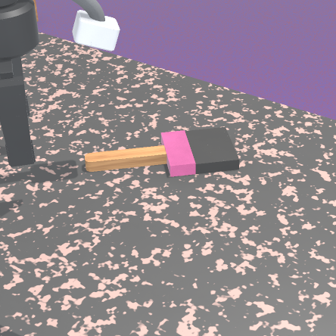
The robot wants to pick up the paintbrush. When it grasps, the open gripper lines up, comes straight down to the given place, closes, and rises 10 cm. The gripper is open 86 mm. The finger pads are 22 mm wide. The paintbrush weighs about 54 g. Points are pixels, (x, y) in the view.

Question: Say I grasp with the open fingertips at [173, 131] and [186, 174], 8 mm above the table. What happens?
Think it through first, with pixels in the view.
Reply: Way in: clear.
The fingers overlap it by 5 mm from their tips.
Width at the pads: 67 mm
Once gripped, the pads press on it head-on.
Weight: about 54 g
Center of mass: [176, 153], 3 mm horizontally from the middle of where it's gripped
The pads can hold that.
Answer: It's held firmly, and lifts cleanly.
